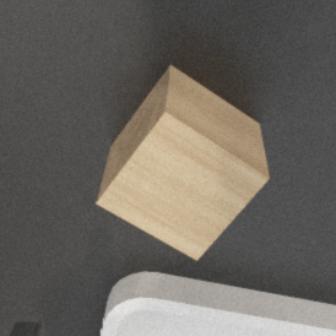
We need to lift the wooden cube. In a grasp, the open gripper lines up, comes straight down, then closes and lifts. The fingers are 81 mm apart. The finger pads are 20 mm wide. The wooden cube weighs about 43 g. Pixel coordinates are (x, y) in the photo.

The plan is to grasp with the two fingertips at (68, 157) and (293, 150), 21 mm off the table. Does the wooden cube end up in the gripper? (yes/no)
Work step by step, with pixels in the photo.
Way in: clear.
The fingers overlap it by 21 mm from their tips.
Width at the pads: 57 mm
Once gripped, the pads press on it head-on.
Weight: about 43 g
Center of mass: (183, 160), 3 mm horizontally from the middle of where it's gripped
The pads can hold that.
Answer: yes
